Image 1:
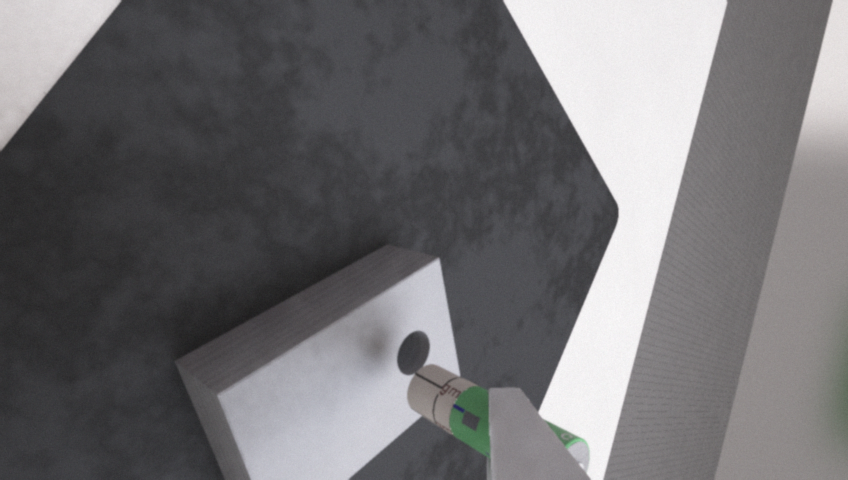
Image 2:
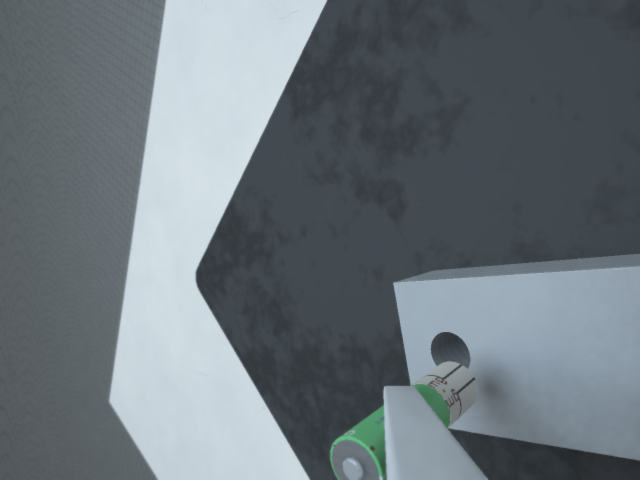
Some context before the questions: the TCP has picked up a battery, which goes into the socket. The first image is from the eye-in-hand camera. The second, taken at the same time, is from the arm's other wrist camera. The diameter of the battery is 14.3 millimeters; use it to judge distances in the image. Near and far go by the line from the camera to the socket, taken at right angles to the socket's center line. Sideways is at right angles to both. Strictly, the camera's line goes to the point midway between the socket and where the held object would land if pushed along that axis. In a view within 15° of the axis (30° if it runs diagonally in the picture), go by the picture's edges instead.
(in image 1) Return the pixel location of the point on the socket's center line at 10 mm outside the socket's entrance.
(436, 362)

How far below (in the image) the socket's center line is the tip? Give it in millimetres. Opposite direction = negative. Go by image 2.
+8.7

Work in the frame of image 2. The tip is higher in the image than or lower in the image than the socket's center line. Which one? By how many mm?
8.7 mm lower

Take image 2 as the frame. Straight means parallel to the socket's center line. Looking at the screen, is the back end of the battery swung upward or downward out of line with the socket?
downward

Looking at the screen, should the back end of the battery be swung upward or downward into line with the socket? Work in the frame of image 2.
upward

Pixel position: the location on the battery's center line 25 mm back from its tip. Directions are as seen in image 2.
(412, 420)

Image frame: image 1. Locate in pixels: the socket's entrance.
(413, 352)

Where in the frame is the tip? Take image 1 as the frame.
(425, 387)

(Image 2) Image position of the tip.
(455, 384)

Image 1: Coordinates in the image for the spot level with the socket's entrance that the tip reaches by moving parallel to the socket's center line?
(382, 366)

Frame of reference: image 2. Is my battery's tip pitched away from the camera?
Yes.

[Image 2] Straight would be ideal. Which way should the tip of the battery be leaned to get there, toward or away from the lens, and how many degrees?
Toward the lens, 3°

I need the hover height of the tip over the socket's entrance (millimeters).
18.8

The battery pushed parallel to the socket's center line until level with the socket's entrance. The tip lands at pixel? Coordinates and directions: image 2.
(487, 365)

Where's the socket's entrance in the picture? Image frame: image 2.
(449, 354)

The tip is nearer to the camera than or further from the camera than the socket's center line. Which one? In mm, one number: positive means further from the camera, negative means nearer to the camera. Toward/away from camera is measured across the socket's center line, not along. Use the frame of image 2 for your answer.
-10.4

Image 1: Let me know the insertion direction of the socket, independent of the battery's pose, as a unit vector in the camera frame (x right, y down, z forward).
[-0.71, -0.16, 0.69]

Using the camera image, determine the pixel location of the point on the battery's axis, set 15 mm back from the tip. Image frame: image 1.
(461, 407)
